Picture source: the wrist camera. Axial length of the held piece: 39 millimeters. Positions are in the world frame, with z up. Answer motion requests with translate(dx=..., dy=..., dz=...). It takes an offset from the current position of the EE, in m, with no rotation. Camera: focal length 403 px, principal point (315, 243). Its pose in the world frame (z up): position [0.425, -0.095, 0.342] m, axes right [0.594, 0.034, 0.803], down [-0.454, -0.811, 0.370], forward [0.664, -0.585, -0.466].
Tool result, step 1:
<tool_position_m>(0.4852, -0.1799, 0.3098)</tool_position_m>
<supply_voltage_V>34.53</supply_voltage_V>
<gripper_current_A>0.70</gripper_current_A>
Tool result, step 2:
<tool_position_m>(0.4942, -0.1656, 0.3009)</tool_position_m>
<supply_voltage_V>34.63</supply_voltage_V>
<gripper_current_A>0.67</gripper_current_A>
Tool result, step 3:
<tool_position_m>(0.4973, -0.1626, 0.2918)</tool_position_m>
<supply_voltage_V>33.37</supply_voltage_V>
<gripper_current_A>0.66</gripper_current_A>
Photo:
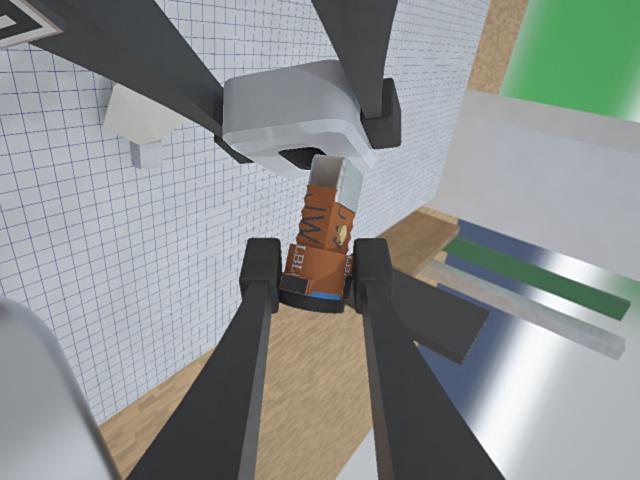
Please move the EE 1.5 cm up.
translate(dx=0.0000, dy=0.0000, dz=0.0150)

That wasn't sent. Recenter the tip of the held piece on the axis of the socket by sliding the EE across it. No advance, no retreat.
translate(dx=0.0031, dy=-0.0090, dz=-0.0127)

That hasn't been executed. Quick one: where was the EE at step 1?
(0.4852, -0.1799, 0.3098)
